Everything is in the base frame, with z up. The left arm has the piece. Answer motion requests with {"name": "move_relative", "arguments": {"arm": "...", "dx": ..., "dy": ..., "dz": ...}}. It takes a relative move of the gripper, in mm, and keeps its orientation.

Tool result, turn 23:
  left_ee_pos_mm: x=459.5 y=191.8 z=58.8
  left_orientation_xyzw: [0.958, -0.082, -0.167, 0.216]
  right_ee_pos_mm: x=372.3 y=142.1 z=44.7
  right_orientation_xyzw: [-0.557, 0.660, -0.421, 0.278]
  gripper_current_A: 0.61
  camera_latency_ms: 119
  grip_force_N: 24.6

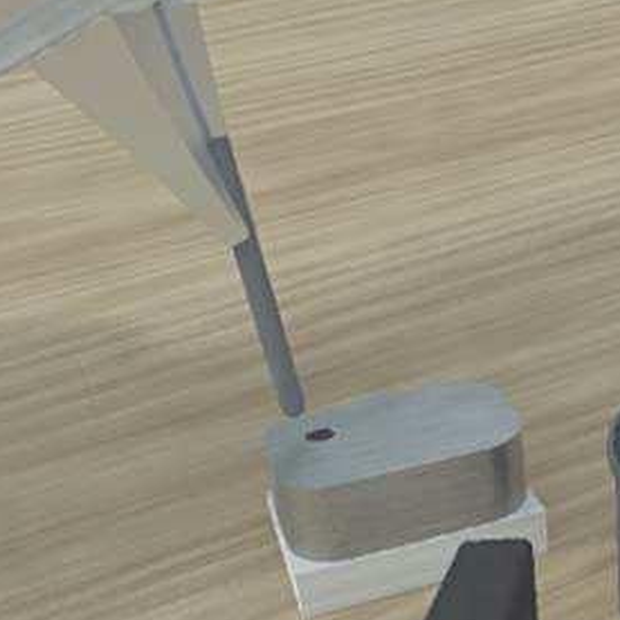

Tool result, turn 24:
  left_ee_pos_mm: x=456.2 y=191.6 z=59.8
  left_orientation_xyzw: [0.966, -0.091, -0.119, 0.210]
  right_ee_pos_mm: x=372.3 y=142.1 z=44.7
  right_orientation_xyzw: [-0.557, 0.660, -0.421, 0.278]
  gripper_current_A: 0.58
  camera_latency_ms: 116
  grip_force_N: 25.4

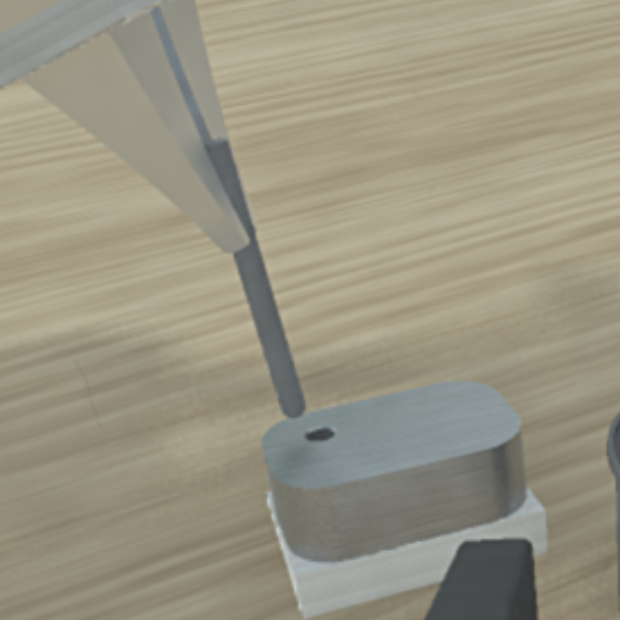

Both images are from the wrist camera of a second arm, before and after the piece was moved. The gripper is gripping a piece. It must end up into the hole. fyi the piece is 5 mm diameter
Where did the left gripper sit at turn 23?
x=459.5 y=191.8 z=58.8
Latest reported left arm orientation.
[0.966, -0.091, -0.119, 0.210]
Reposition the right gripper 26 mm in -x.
{"name": "move_relative", "arguments": {"arm": "right", "dx": -26.0, "dy": 0.0, "dz": 0.0}}
